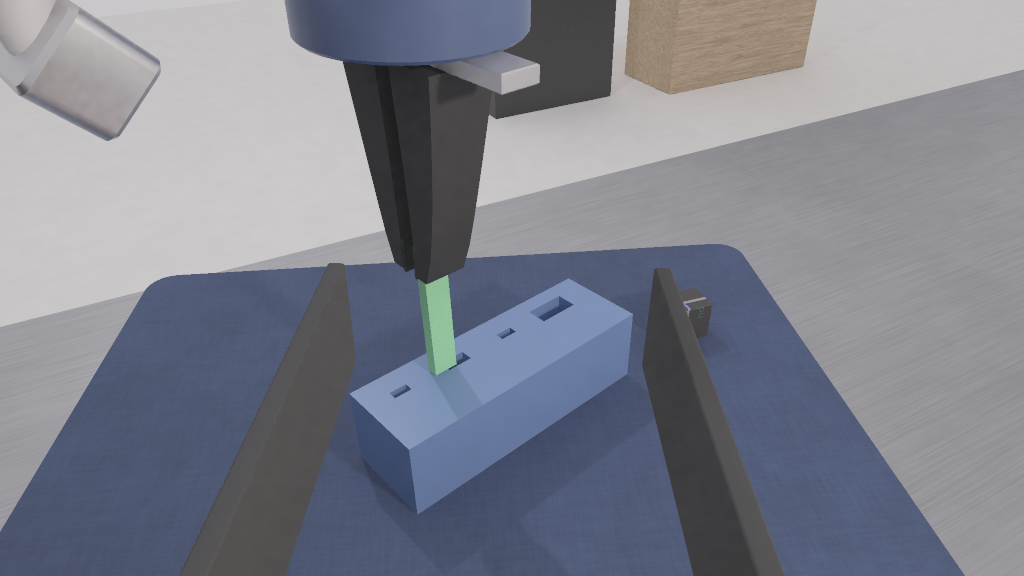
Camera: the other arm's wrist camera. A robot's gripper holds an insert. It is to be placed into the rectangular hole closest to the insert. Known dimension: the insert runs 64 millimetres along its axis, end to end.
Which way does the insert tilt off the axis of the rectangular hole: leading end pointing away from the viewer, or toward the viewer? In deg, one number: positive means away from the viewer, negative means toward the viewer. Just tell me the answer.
-1
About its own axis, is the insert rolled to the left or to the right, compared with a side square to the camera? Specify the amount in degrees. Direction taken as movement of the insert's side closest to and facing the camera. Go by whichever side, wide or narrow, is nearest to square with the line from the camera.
33° right
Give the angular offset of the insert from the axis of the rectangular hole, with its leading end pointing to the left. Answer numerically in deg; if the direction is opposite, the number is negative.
-1
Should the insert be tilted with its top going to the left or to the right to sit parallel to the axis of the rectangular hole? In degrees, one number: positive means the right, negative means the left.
1
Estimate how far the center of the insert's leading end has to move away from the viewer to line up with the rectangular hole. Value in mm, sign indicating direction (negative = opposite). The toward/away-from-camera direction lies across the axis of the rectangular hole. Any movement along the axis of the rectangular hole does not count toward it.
4.4
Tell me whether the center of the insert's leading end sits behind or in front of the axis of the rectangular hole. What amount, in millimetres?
4.4 mm in front
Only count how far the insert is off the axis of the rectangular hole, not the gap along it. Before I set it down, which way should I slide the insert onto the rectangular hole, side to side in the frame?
Right
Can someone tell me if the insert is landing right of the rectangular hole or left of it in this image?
It's landing left of it.
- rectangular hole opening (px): (456, 360)
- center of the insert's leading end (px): (442, 368)
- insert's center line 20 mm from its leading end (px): (438, 330)
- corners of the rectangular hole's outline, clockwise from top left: (441, 363), (462, 351), (470, 358), (449, 370)
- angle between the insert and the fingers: 3°
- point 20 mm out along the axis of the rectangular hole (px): (453, 323)
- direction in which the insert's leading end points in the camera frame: [0.03, 0.84, 0.53]
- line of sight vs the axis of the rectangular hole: 51°
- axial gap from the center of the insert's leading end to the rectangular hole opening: 0.2 mm
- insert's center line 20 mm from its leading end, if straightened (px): (439, 330)
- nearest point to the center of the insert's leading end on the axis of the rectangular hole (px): (456, 360)
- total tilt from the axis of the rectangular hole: 2°
